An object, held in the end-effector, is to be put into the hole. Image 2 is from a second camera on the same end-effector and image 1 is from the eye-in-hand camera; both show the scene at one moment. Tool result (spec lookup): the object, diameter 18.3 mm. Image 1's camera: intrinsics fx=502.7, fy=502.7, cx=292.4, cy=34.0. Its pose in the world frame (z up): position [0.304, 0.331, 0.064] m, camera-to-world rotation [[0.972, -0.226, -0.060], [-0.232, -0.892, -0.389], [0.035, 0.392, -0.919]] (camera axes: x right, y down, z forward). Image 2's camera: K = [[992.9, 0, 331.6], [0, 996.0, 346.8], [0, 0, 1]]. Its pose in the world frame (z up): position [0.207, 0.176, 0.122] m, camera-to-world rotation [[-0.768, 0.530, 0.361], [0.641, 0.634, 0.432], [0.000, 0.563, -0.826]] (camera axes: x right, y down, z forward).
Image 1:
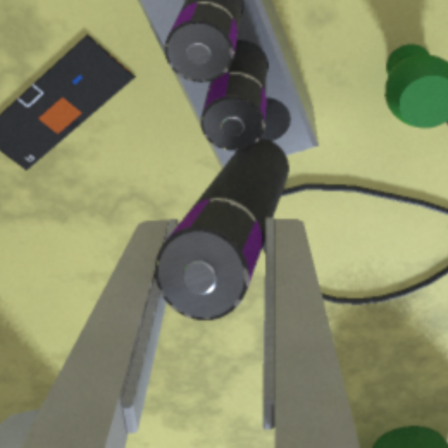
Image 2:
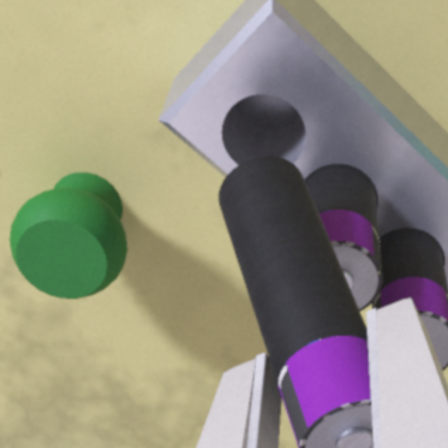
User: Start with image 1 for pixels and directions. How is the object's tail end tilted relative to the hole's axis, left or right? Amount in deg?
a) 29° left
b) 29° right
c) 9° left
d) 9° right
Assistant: c
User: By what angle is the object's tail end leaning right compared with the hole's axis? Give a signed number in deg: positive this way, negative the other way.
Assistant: -9
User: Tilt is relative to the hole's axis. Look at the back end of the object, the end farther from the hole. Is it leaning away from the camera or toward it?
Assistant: Toward it
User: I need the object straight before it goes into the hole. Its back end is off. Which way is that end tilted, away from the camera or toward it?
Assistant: Toward the camera.
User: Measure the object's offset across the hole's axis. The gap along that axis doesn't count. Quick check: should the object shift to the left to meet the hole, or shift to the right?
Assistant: It should shift to the right.
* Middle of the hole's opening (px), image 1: [264, 119]
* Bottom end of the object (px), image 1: [260, 166]
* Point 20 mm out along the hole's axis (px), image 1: [263, 152]
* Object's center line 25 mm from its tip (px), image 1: [244, 195]
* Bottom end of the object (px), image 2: [261, 191]
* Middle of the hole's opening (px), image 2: [263, 135]
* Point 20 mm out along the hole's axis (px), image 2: [258, 171]
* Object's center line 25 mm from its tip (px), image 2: [292, 273]
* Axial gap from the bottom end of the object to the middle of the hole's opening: 28 mm
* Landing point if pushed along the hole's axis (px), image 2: [268, 137]
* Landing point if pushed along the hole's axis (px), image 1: [262, 117]
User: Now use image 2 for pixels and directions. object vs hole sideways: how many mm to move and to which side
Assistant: 1 mm, left
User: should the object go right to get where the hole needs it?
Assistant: no
